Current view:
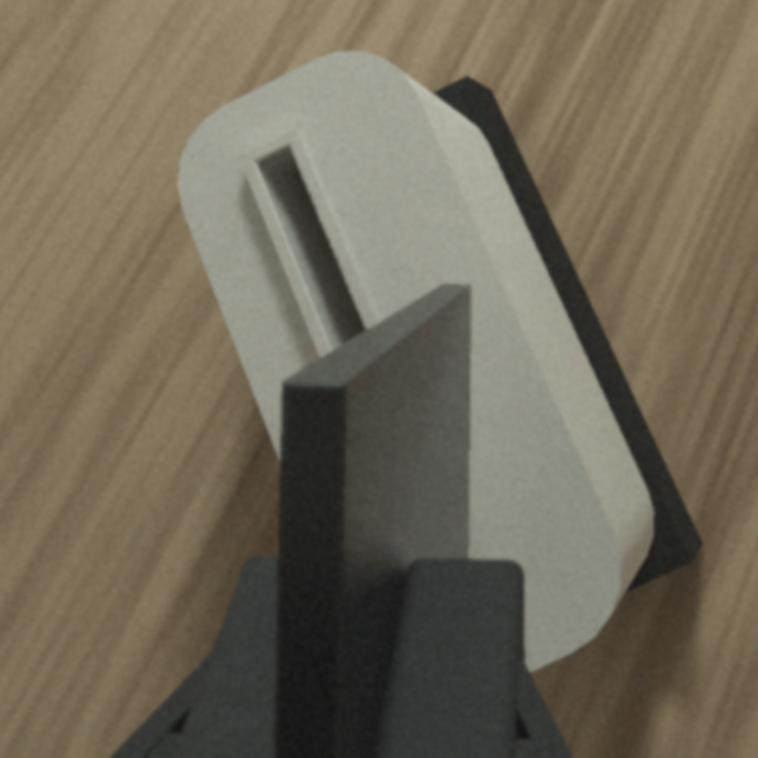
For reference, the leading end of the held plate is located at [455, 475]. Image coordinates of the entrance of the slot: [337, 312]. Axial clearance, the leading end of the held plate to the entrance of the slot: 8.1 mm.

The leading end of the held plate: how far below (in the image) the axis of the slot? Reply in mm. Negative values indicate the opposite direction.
20.3
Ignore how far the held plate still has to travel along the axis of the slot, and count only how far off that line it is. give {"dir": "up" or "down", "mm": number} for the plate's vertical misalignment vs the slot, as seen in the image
{"dir": "down", "mm": 20.3}
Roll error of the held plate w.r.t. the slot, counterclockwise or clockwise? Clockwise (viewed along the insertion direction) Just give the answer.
Clockwise
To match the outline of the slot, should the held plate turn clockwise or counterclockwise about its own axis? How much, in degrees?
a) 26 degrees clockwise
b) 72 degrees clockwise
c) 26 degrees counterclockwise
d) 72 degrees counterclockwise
c
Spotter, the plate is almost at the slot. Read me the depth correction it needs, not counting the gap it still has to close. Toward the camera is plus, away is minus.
-15.0 mm
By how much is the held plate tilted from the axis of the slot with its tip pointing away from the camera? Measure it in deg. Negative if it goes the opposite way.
8
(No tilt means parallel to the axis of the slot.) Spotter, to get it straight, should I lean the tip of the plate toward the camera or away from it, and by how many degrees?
Toward the camera, 8°
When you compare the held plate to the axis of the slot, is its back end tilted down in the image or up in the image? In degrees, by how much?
Down, 7 degrees
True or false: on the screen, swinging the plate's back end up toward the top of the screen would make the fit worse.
False
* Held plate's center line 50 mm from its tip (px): [394, 613]
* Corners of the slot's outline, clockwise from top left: [255, 162], [288, 145], [424, 473], [389, 490]
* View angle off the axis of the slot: 19 degrees
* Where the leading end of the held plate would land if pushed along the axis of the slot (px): [471, 468]
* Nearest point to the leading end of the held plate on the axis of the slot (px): [314, 311]
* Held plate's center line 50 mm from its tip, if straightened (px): [299, 539]
